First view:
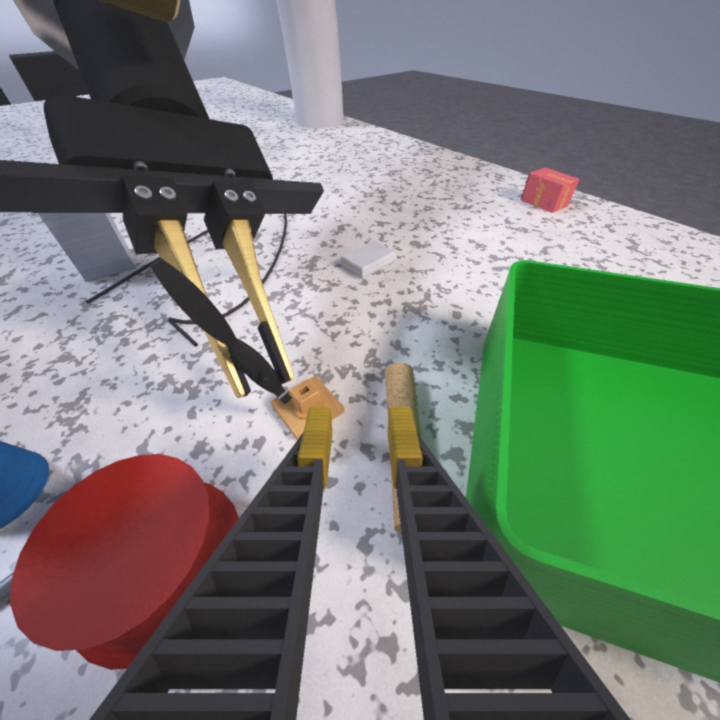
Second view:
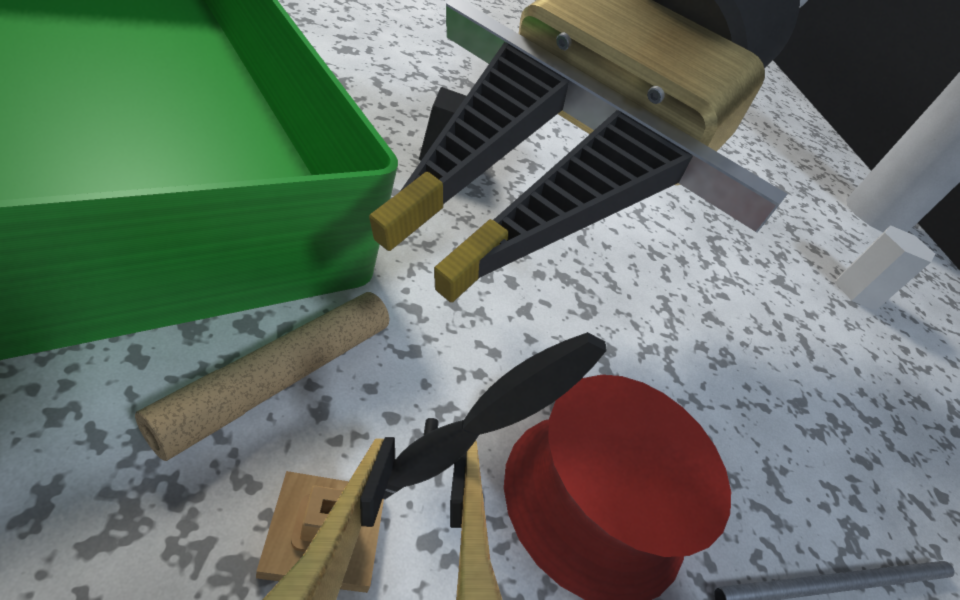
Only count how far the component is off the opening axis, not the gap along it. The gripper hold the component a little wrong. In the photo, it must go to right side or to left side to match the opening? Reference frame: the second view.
Left side

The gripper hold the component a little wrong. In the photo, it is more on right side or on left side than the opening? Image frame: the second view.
Right side

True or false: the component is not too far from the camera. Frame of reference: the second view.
False

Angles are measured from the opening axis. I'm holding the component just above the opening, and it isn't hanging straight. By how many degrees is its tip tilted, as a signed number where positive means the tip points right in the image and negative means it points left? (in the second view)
-17°

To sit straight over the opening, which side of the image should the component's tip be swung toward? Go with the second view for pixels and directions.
Right

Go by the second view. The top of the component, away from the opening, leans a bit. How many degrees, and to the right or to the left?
17° to the right

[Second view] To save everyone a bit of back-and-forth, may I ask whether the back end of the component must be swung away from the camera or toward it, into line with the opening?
Away

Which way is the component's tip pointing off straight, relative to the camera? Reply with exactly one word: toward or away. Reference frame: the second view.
away
